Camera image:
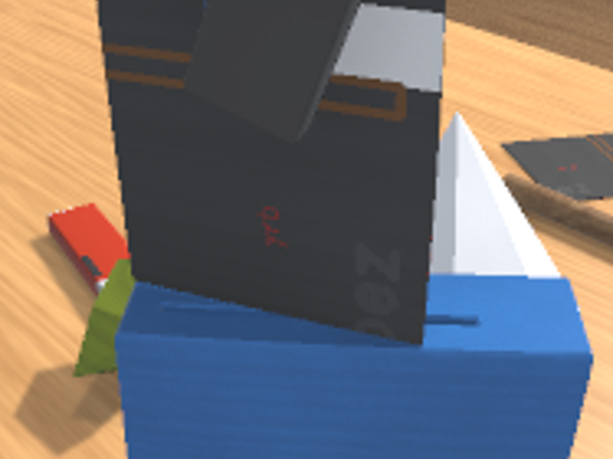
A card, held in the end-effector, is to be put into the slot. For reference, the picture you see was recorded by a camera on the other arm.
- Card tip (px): [271, 311]
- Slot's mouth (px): [318, 315]
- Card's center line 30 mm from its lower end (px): [265, 162]
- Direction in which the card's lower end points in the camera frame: [0.06, 0.85, 0.52]
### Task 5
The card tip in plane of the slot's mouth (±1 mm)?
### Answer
Yes
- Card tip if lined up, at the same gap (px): [318, 313]
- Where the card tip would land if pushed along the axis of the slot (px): [271, 312]
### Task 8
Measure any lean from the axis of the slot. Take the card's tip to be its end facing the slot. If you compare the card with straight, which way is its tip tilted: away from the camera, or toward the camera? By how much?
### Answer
Away from the camera, 5.0 degrees
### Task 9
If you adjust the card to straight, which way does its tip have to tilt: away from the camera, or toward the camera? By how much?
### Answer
Toward the camera, 5.0 degrees
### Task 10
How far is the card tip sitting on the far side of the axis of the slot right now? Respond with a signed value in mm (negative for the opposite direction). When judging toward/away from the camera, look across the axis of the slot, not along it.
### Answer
+0.4
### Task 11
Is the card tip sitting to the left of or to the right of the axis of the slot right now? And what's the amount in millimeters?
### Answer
Left, 8.2 mm
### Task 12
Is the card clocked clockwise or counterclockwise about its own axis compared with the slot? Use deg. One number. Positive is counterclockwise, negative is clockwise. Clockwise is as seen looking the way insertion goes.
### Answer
-16.5
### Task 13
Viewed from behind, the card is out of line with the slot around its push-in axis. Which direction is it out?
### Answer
Clockwise
